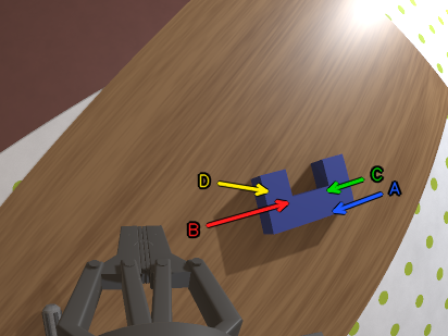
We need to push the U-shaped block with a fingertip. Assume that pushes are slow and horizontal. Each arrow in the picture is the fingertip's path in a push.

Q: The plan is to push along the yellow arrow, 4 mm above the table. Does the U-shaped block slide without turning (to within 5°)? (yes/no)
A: yes
